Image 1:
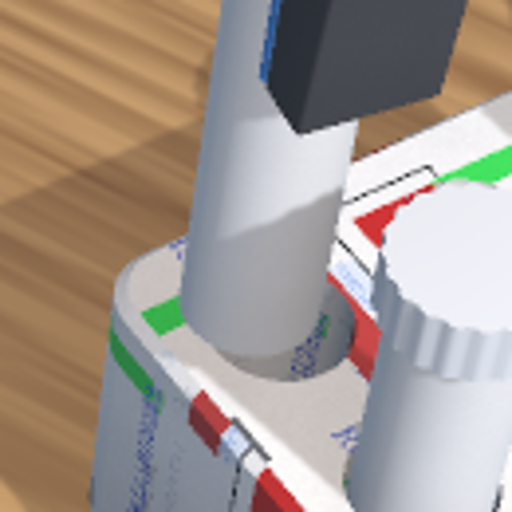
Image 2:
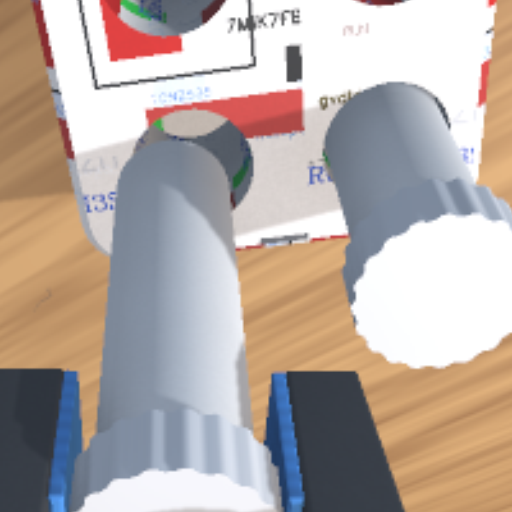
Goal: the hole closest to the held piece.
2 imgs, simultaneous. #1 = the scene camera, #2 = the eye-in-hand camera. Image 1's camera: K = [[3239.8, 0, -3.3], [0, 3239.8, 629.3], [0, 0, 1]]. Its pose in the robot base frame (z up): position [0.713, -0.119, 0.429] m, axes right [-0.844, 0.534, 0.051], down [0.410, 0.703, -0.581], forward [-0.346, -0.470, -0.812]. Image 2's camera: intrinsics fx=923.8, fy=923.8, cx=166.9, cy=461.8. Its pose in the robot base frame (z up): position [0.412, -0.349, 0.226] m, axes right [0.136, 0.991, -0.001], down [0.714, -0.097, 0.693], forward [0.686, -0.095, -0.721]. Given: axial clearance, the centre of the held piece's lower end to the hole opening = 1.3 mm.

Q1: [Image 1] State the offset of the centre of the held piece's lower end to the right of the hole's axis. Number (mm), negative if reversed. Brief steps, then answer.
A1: Tip at (248, 306), hole at (280, 322)
Gap along the axis ≈ 1.3 mm
Pushed straight in, it lands at (247, 312)
Its miss has a component of 33.4 px to the left
Scale that way ≈ 6.72 px/mm
Offset = 33.4 / 6.72 = 5.0 mm
So: -5.0
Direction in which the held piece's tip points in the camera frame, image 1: [-0.05, 0.58, 0.81]
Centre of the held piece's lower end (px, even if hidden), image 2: (172, 191)
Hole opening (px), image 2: (191, 170)
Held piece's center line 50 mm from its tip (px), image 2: (174, 354)
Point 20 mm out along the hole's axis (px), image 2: (194, 224)
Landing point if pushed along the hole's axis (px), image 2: (172, 188)
